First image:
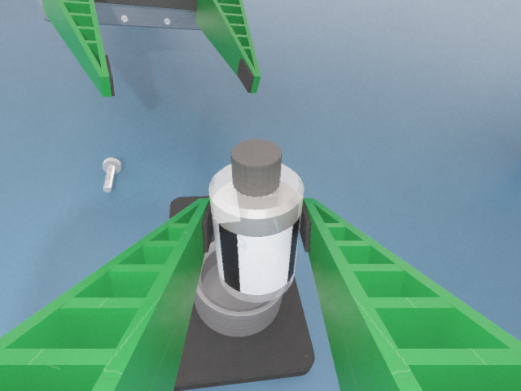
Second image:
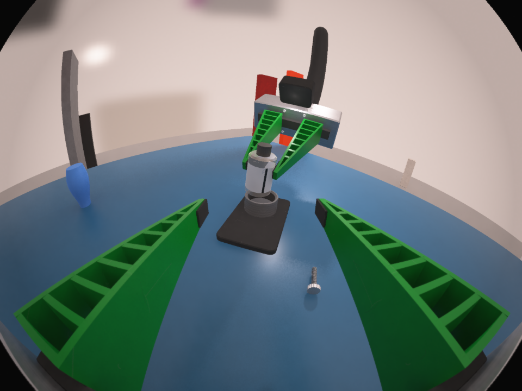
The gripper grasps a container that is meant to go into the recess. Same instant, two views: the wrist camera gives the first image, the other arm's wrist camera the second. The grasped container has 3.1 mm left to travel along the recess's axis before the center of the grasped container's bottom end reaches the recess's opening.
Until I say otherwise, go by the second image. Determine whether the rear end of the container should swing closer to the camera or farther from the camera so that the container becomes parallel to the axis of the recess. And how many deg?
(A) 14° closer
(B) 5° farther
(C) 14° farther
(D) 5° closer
B
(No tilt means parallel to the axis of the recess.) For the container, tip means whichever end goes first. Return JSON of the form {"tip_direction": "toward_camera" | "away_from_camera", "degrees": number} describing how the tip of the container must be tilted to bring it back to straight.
{"tip_direction": "toward_camera", "degrees": 5}
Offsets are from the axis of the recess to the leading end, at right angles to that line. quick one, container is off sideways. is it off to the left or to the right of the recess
to the left
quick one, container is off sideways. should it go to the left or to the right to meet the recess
to the right
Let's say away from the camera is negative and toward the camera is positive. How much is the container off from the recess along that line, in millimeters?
-4.7 mm
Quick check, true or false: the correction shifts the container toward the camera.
True
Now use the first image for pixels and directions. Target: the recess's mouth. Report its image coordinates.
(240,270)
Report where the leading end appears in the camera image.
(256,272)
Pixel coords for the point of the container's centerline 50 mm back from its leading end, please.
(256,182)
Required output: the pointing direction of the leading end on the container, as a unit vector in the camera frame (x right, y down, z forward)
[0.00, 0.77, 0.63]
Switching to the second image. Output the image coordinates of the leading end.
(257,190)
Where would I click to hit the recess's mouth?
(261,195)
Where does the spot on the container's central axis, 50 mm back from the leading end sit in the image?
(263,154)
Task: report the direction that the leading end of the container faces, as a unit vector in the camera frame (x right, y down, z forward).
[-0.14, 0.82, 0.55]
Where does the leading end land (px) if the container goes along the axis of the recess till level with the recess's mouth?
(257,193)
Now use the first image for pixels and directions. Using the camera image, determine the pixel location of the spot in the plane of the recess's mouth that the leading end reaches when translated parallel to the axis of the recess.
(255,276)
